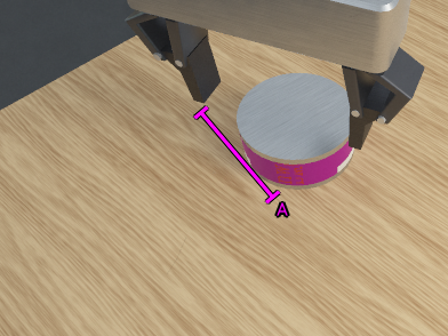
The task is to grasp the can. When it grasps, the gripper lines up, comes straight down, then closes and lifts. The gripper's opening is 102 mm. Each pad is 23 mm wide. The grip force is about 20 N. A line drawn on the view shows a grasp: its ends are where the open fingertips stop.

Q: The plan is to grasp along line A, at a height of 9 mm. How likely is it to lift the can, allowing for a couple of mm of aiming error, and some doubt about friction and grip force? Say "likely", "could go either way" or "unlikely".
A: unlikely
